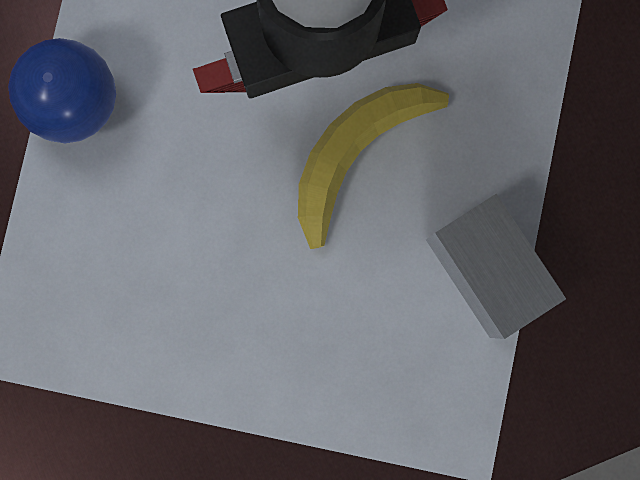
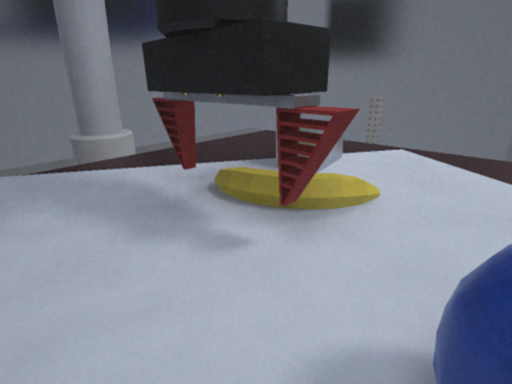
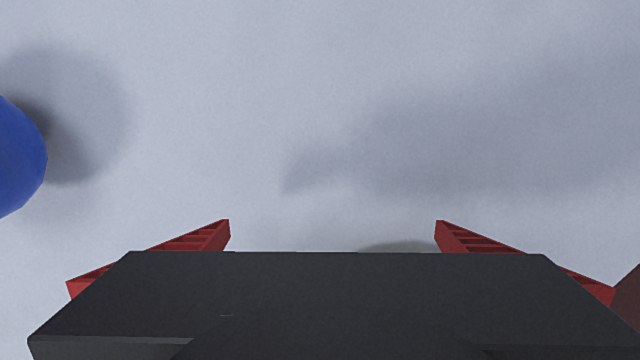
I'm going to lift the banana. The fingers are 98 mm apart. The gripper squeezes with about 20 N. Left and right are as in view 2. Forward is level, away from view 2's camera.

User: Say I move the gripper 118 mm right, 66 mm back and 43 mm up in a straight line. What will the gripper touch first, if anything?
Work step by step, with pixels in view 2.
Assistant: Path of the gripper's tip: (230, 182) to (498, 131)
Height above the table: 32 mm to 74 mm
Nothing is in the way.
Answer: Nothing
